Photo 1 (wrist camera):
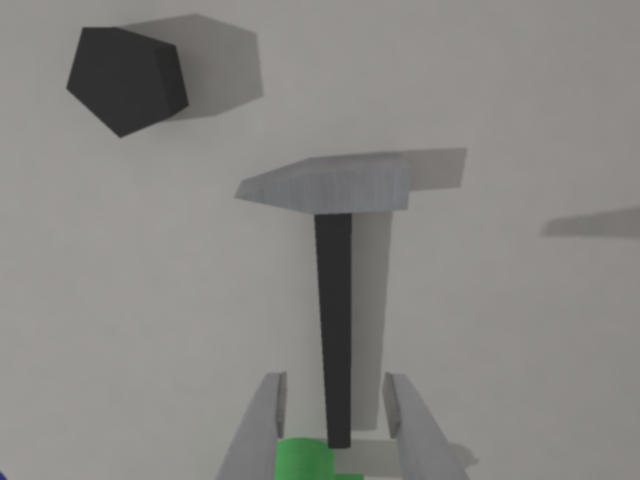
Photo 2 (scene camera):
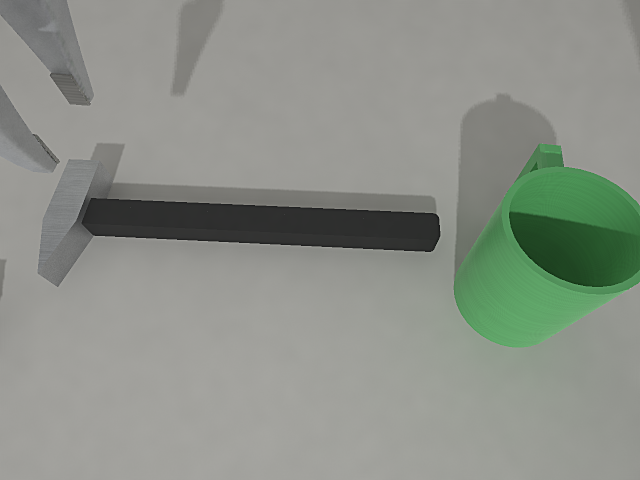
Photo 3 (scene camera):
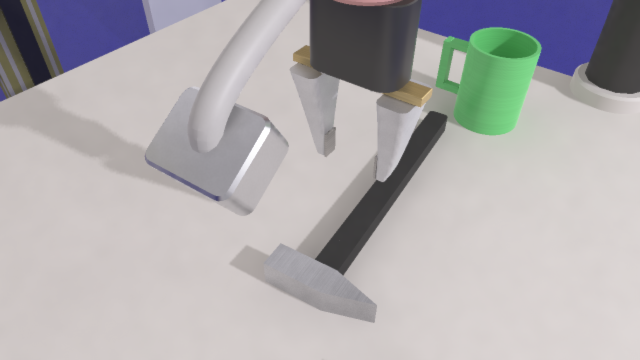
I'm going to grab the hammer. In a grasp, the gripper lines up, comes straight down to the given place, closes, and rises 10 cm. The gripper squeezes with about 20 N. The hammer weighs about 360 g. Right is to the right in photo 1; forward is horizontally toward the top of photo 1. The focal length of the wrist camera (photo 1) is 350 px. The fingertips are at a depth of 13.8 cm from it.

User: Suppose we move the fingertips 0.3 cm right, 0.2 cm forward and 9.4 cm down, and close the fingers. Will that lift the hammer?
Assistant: Yes
